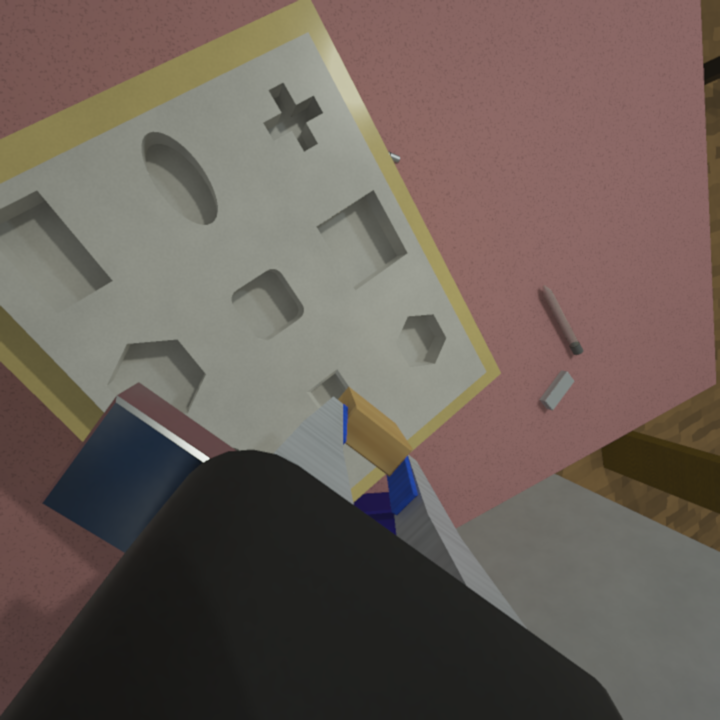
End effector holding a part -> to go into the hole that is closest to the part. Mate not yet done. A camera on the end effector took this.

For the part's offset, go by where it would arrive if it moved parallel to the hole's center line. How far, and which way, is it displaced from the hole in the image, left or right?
0.8 mm right
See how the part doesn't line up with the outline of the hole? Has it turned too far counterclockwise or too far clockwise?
counterclockwise
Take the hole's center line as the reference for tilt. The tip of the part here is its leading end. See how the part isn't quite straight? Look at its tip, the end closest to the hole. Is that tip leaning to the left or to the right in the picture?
Right
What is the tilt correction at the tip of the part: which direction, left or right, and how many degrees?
Left, 15°
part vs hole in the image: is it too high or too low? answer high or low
high
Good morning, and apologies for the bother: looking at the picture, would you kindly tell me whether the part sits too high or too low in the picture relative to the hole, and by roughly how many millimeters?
Too high, by 1.6 mm
